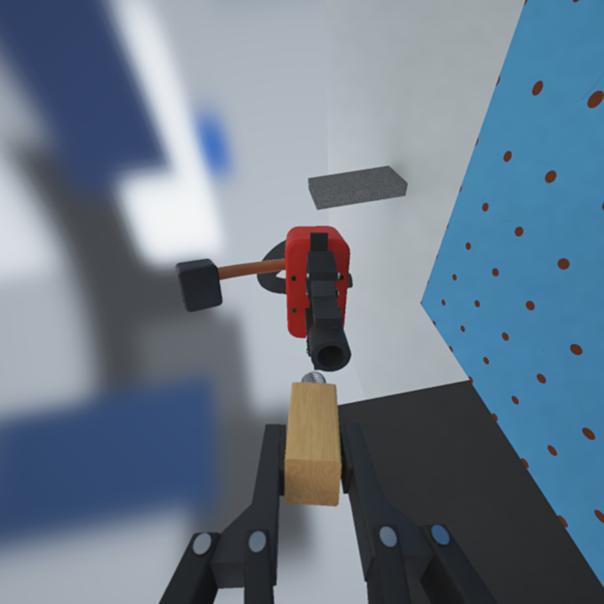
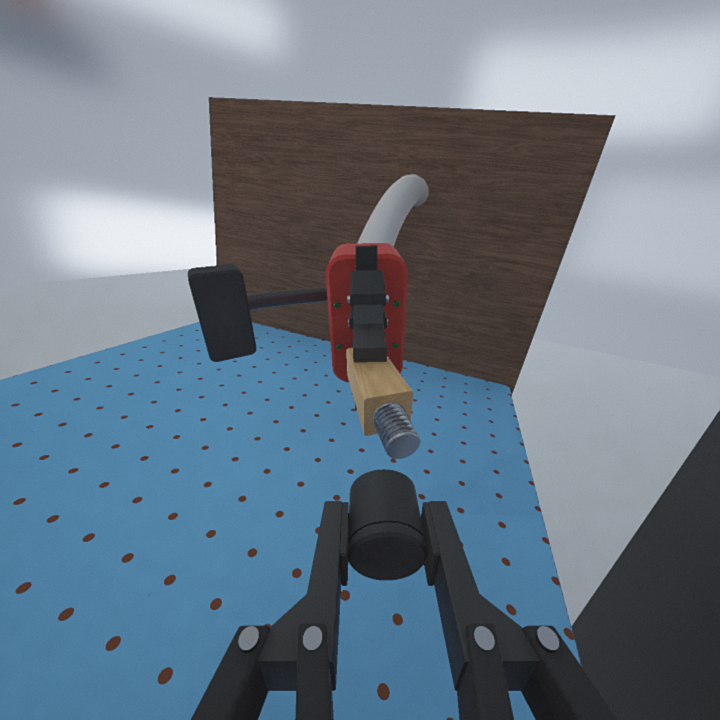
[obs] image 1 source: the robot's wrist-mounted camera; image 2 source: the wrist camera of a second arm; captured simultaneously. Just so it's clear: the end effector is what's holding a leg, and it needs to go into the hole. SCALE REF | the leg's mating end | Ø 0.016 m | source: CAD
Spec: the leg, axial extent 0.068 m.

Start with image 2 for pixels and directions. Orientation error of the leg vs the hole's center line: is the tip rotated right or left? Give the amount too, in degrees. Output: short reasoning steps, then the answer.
Tip at x=403, y=447
50 mm back along its center line: x=371, y=378
If it were straight, that would be at x=392, y=383
The difference has a component of 20.3 px left
At about 1.81 px/mm, that's 20.3 / 1.81 = 11.2 mm
Its back end leans asin(11.2 / 50) = 13° that way, so its tip points right
So: Right, 13°
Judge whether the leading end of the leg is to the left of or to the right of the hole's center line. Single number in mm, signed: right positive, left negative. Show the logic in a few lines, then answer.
Tip at x=403, y=447, hole at x=382, y=492
Gap along the axis ≈ 12.6 mm
Pushed straight in, it lands at x=407, y=470
Its miss has a component of 27.5 px right
Scale that way ≈ 2.56 px/mm
Offset = 27.5 / 2.56 = 10.7 mm
So: 10.7
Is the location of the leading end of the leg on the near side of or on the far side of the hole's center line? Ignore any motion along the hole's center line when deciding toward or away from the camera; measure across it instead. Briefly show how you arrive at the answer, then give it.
Image 2: tip at x=403, y=447, hole at x=382, y=492
Image 1: tip at x=313, y=382, hole at x=331, y=356
Let g be the gap along the axis, d the offset away from image 2's camera, and s the offset to the right in image 2
s ≈ 10.7 mm
In image 2 it looks 16.9 mm out along the axis: 0.77 g - 0.63 d + 0.03 s = 16.9
In image 1 it looks -13.7 mm across the axis (right is positive): 0.94 d - 0.34 s = -13.7
Solving: g = 12.8 mm, d = -10.7 mm
So: Near side
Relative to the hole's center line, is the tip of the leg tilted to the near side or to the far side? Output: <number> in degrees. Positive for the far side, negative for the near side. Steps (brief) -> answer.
Tip at x=403, y=447
50 mm back along its center line: x=371, y=378
If it were straight, that would be at x=392, y=383
The difference has a component of 9.0 px to the near side
At about 1.54 px/mm, that's 9.0 / 1.54 = 5.8 mm
Its back end leans asin(5.8 / 50) = 7° that way, so its tip points to the far side
So: 7
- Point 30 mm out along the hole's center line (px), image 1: x=338, y=392
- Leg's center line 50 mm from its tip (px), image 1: x=312, y=444
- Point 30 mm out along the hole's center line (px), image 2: x=378, y=440
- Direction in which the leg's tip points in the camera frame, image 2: [0.24, 0.52, -0.82]
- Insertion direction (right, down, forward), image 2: [0.00, 0.47, -0.89]
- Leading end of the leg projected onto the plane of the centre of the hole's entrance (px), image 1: x=312, y=368
